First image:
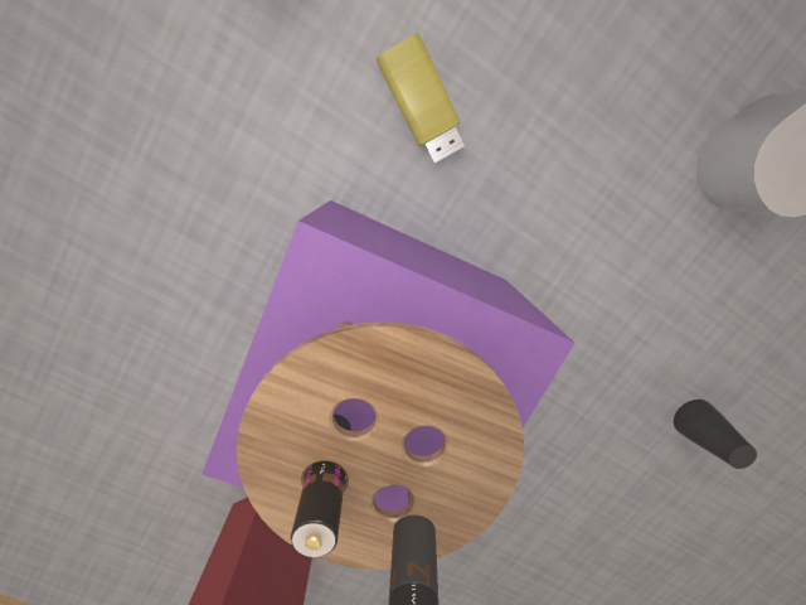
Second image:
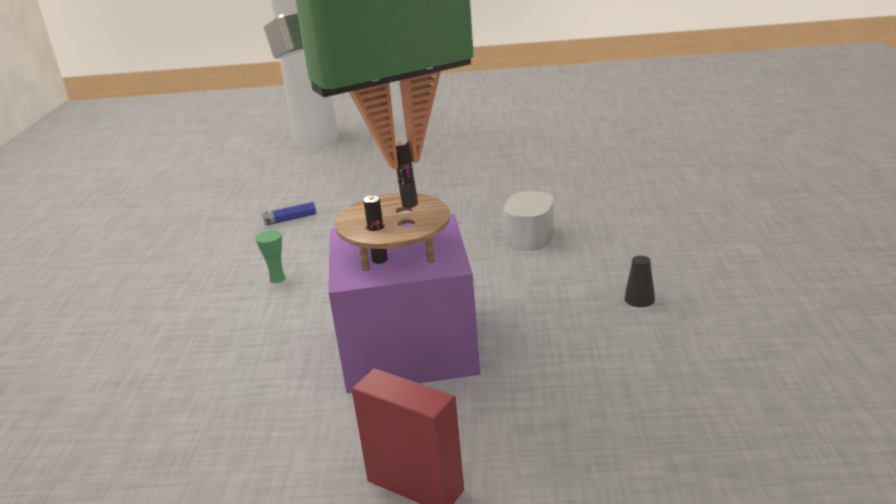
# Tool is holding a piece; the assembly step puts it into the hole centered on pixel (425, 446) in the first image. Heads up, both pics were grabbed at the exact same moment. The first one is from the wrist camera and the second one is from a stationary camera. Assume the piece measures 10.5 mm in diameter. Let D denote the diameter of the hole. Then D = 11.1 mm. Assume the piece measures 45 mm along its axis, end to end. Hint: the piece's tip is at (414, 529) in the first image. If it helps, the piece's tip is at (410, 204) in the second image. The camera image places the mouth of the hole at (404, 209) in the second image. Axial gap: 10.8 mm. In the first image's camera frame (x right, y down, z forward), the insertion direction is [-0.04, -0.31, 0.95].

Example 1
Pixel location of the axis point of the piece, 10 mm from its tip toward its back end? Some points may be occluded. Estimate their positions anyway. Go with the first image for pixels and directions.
(414, 566)
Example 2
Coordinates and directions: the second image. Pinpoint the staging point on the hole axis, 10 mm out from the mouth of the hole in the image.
(402, 195)
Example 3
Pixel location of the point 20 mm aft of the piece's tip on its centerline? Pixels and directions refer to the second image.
(405, 176)
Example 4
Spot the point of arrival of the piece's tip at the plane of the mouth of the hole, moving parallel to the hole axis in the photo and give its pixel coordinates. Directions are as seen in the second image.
(412, 219)
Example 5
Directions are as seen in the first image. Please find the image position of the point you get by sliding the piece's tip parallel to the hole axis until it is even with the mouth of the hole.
(411, 498)
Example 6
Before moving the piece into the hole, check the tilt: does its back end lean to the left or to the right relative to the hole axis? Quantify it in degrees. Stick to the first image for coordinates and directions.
5° left
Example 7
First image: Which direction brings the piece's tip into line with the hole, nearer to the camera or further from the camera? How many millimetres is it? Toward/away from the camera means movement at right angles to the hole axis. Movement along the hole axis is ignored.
16.0 mm nearer
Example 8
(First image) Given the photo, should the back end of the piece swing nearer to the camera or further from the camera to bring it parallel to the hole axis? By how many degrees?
3° nearer
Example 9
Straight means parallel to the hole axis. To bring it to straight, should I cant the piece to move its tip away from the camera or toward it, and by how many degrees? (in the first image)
Tip away from the camera, 3°
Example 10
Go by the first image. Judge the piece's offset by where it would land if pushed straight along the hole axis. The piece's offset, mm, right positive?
-5.2 mm
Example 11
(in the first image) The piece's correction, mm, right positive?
5.2 mm
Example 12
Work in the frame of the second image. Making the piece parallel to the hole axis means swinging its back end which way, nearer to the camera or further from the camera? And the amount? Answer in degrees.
5° further
